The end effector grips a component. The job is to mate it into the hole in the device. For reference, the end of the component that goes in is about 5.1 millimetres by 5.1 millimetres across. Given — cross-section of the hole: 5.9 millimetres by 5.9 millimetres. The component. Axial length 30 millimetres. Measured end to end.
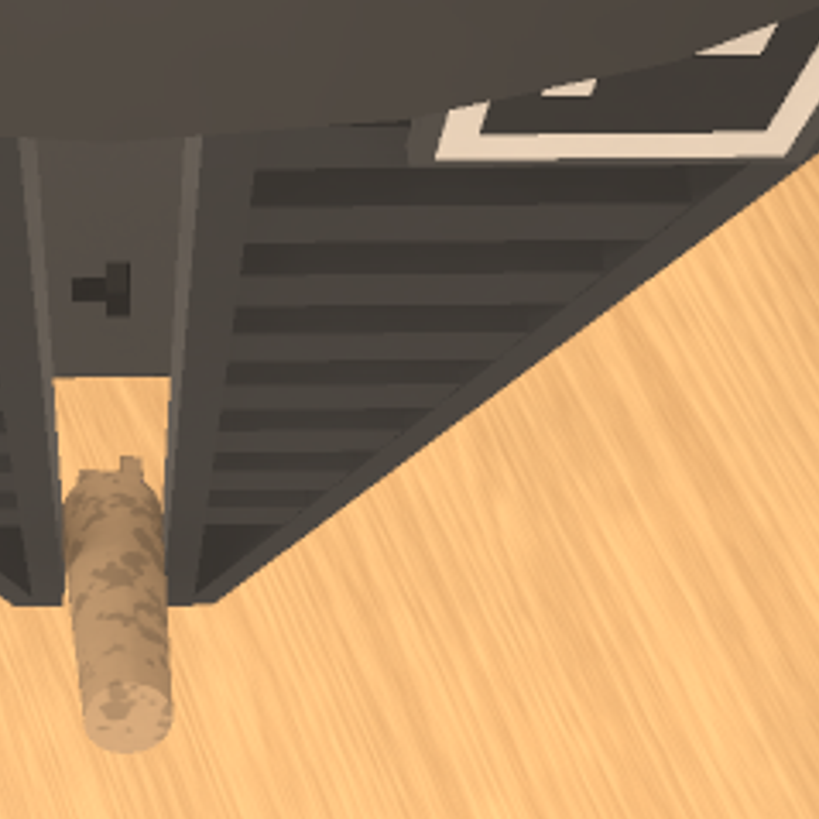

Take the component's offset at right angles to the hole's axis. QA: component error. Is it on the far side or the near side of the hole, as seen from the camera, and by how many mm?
Far side, 4 mm

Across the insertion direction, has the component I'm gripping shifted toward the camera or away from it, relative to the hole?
It has shifted away from the camera.

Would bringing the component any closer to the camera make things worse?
No

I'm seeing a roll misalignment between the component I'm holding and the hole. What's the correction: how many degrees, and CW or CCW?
7° CCW
